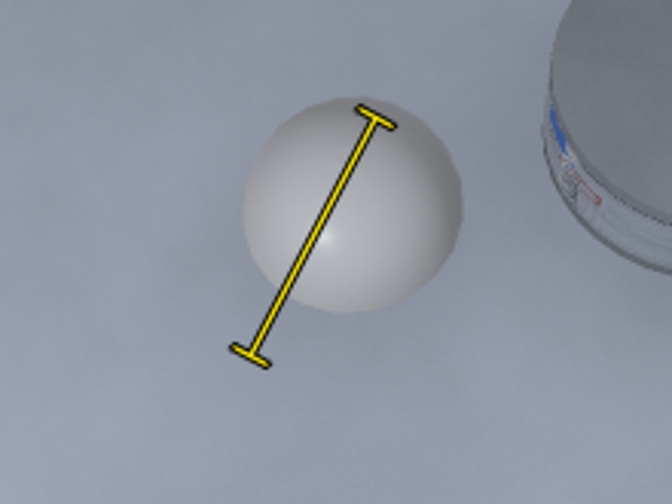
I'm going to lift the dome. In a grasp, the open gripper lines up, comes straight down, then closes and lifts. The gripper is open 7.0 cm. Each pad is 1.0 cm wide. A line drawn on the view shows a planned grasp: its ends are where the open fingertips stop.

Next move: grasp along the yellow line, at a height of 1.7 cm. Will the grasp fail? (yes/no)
yes
